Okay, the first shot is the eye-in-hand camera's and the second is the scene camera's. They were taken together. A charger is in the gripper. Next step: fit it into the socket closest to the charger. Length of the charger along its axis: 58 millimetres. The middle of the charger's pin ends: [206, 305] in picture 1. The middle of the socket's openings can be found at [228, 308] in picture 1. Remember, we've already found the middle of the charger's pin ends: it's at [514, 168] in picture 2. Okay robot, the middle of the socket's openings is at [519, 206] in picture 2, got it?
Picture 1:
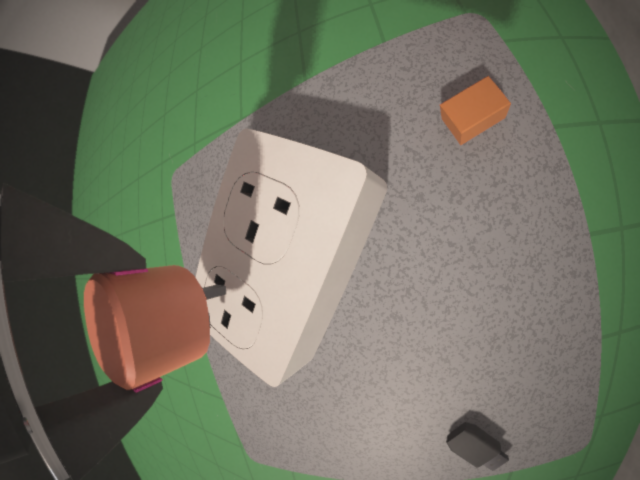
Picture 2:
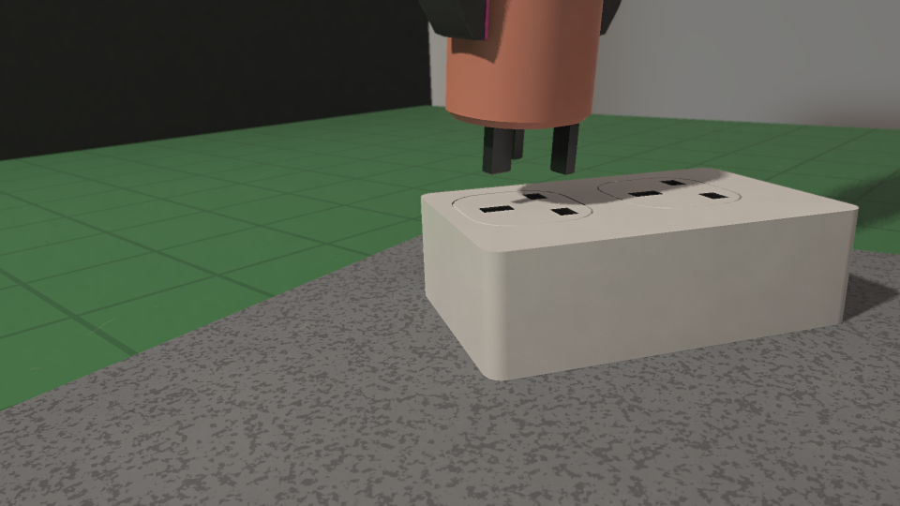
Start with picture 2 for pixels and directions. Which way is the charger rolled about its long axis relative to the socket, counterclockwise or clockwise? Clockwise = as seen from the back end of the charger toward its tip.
counterclockwise
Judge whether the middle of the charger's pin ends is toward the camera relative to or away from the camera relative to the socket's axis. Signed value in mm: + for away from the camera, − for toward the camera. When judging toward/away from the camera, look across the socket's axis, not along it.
5.5
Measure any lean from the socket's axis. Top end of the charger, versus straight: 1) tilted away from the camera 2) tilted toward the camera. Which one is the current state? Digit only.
2
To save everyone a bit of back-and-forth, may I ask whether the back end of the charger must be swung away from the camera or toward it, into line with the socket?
Away
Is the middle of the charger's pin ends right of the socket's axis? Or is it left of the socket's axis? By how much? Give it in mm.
left, 1.7 mm
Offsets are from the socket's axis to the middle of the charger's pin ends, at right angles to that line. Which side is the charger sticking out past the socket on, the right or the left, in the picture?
left
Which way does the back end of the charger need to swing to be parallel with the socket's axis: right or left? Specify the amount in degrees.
left, 4°
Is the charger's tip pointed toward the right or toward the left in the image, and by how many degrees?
Toward the left, 4°
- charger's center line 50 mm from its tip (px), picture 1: [119, 329]
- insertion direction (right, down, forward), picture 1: [0.45, -0.01, 0.89]
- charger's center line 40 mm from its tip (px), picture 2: [523, 32]
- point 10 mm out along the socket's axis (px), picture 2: [519, 174]
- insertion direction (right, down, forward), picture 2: [0.03, 0.95, 0.30]
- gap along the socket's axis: 10.5 mm
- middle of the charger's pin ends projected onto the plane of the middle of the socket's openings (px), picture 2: [514, 202]
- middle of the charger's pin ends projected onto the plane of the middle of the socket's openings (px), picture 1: [221, 301]
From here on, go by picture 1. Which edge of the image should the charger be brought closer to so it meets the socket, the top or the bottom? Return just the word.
bottom
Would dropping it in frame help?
Yes
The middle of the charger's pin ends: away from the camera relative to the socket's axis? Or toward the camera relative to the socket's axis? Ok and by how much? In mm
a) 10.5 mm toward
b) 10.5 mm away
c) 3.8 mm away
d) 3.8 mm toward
c
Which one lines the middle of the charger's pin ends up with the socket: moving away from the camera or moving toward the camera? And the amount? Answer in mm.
toward, 3.8 mm
